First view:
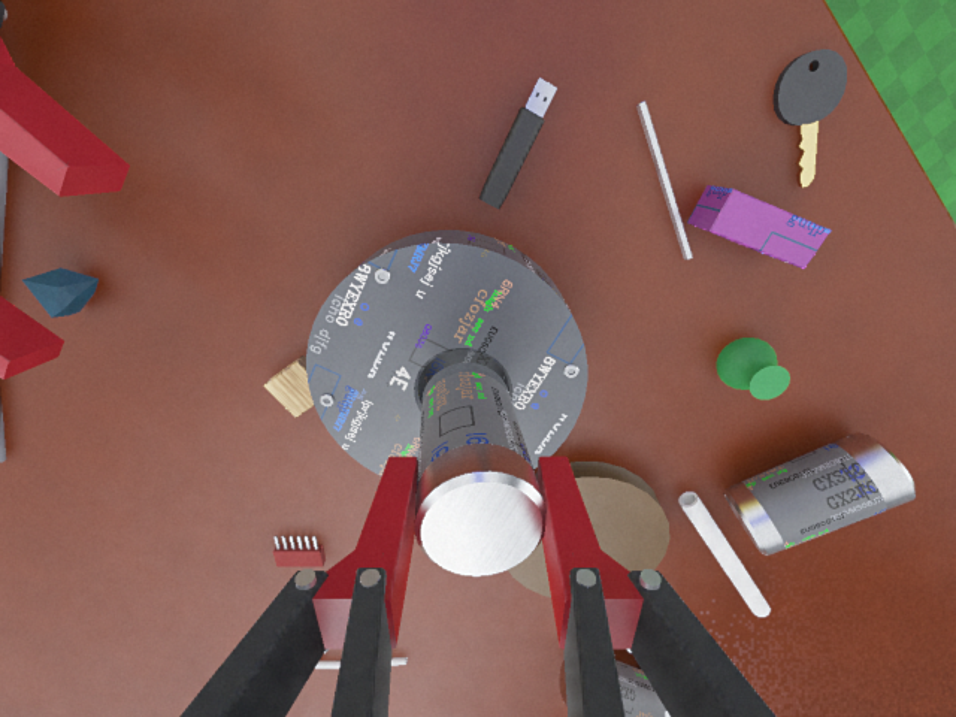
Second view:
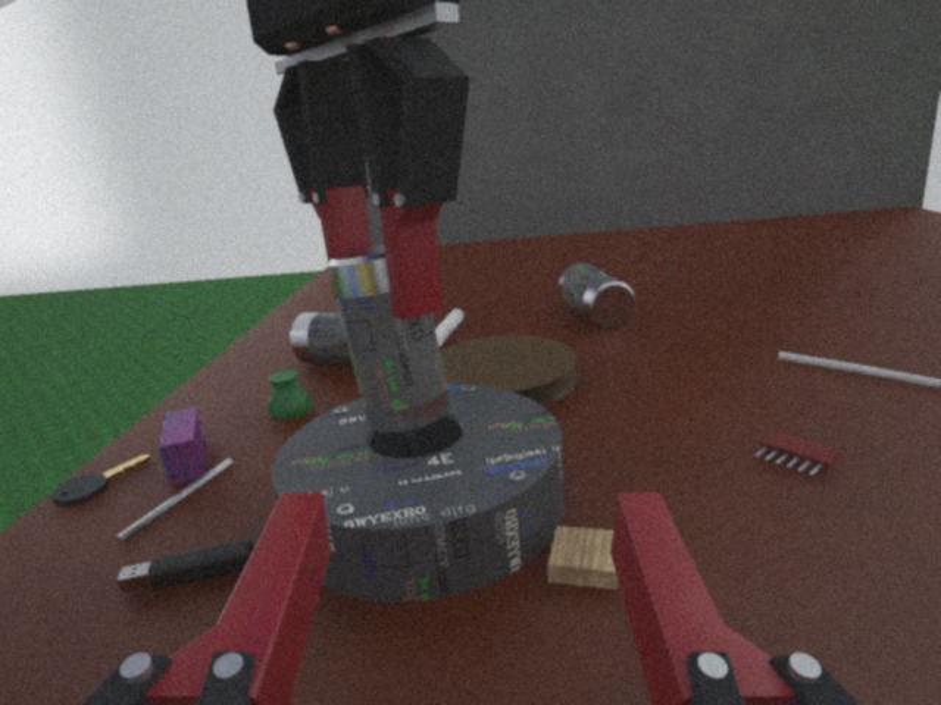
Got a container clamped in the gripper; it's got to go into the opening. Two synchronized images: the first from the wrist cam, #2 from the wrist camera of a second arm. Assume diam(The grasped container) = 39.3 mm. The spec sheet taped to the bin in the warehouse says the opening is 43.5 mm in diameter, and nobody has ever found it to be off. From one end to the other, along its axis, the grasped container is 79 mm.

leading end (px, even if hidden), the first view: [465, 400]
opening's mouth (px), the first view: [463, 393]
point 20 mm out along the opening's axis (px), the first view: [461, 416]
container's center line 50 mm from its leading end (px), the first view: [474, 469]
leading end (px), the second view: [410, 417]
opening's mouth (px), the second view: [416, 433]
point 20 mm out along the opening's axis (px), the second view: [410, 394]
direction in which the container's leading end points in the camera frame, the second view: [0.18, 0.94, 0.28]
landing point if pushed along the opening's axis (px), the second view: [412, 432]
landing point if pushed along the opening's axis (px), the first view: [466, 391]
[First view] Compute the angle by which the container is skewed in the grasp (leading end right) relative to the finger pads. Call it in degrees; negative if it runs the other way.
-5.1
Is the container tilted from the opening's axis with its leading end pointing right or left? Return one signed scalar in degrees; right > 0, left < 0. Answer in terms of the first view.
-5.8
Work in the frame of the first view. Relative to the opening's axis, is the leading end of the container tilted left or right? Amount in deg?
left, 5.8 degrees
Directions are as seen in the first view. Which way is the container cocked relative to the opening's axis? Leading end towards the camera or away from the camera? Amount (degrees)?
away, 2.3 degrees
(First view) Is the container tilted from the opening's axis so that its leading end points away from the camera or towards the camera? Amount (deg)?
away, 2.3 degrees
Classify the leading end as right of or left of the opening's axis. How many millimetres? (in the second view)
left, 1.5 mm
